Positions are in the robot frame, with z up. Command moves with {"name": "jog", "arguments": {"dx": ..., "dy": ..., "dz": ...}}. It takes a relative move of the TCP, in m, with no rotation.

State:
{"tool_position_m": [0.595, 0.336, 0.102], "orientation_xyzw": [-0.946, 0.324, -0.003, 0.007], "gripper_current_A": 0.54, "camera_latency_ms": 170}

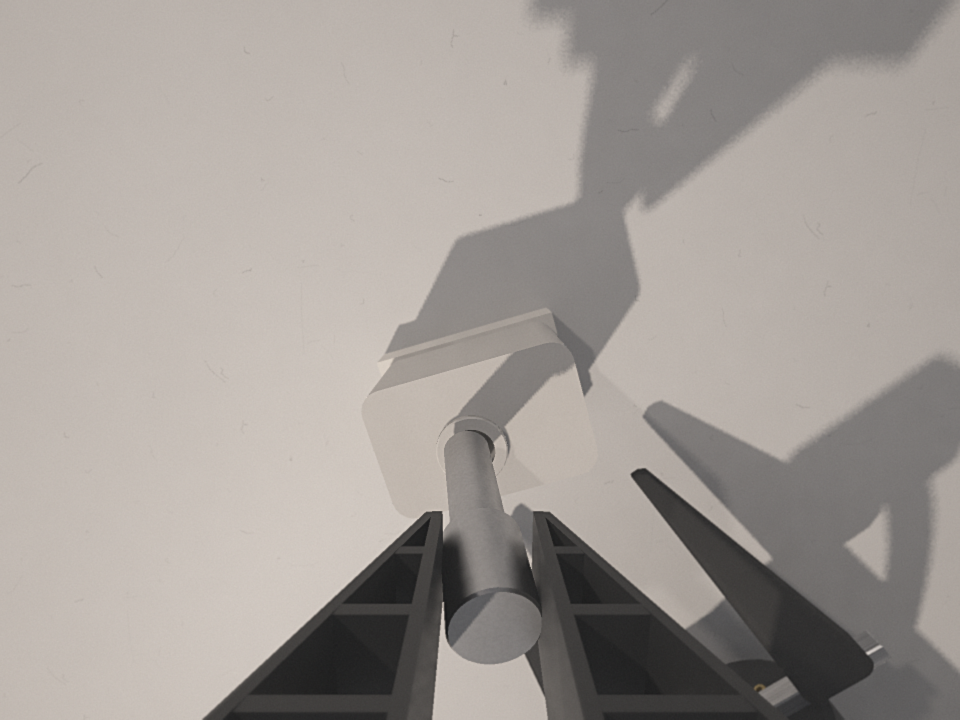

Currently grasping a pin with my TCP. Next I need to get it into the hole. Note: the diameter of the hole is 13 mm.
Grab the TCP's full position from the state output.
[0.595, 0.336, 0.102]
